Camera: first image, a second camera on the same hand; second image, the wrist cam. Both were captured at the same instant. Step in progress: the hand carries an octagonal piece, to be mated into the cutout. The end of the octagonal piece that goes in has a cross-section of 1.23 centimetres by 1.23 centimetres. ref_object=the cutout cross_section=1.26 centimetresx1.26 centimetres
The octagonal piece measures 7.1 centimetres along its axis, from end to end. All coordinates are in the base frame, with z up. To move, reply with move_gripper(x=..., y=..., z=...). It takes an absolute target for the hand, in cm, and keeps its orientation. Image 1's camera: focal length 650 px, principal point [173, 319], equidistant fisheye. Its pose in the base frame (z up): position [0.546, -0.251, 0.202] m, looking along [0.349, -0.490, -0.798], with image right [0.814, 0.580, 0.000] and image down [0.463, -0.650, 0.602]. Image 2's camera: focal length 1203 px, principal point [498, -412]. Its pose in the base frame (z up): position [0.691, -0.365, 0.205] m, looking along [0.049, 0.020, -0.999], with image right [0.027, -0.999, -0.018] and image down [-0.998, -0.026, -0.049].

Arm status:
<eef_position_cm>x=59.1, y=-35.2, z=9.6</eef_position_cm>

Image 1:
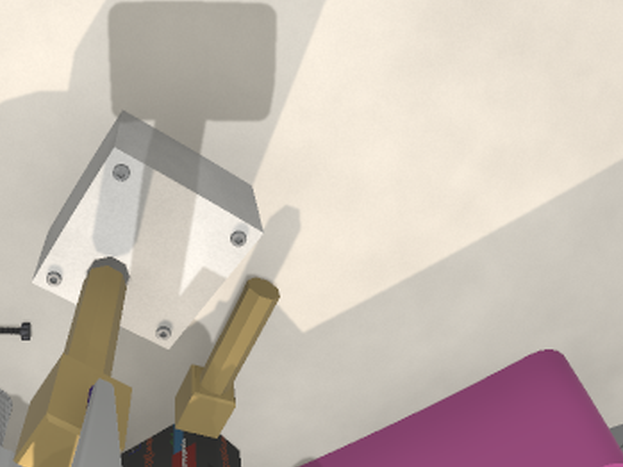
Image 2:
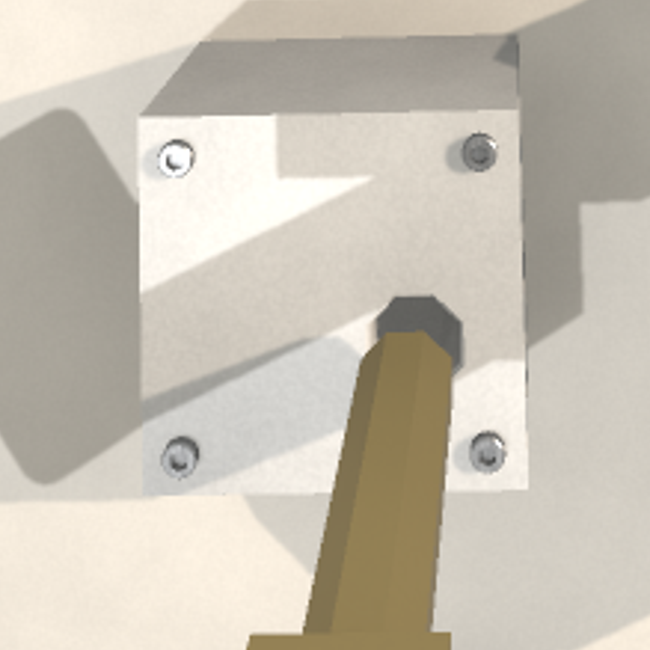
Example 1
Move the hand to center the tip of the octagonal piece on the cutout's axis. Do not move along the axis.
move_gripper(x=59.2, y=-35.3, z=9.6)
